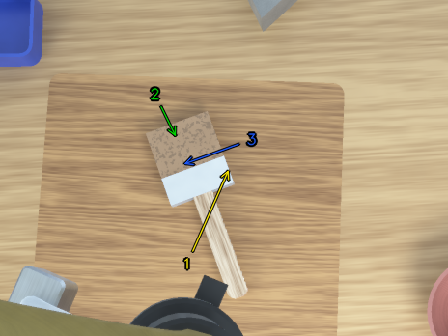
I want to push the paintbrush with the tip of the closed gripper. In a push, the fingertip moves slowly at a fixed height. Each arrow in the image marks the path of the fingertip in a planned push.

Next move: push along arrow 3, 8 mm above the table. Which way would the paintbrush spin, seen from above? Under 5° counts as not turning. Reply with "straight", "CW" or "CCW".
CCW
